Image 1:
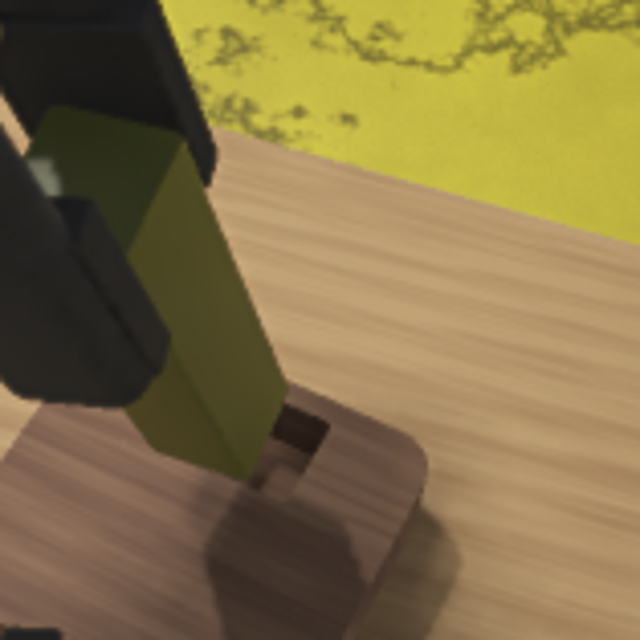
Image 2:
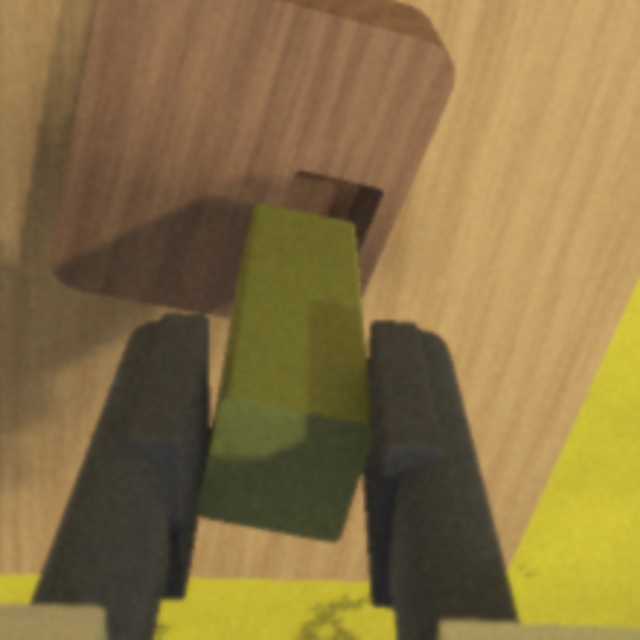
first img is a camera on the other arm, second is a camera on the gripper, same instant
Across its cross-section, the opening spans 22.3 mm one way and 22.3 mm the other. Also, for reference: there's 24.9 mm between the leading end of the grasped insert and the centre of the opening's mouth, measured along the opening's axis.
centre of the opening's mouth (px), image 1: [264, 442]
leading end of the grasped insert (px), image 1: [220, 418]
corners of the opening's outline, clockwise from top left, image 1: [243, 383], [332, 424], [286, 504], [194, 461]
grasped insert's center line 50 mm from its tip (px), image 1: [138, 275]
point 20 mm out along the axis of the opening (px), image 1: [262, 394]
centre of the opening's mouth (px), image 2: [326, 218]
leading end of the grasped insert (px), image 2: [294, 258]
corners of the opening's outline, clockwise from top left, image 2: [296, 168], [385, 189], [354, 264], [268, 246]
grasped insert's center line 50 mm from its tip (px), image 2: [287, 385]
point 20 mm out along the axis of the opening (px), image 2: [336, 267]
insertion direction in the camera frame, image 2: [-0.08, -0.58, 0.81]
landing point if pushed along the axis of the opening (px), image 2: [285, 197]
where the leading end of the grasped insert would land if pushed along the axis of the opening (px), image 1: [226, 477]
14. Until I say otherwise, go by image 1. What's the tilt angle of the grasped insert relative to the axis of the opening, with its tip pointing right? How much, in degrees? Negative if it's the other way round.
11.9
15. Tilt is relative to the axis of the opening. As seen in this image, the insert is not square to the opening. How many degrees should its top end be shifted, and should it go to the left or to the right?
11.9 degrees, to the right
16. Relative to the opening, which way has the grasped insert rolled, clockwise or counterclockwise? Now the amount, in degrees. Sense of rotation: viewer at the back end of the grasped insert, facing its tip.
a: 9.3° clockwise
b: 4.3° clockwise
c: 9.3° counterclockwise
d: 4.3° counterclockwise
d
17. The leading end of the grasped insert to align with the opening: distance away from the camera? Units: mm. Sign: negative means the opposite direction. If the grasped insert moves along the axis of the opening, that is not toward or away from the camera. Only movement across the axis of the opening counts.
7.9
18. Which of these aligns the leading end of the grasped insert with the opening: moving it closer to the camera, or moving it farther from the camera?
farther
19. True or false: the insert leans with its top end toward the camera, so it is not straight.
True
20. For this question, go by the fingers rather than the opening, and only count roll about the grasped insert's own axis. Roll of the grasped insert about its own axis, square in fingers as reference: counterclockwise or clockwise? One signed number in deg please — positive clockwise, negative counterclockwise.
11.1
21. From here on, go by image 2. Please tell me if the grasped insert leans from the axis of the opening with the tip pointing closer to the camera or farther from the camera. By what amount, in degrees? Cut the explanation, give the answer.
farther, 11.6°
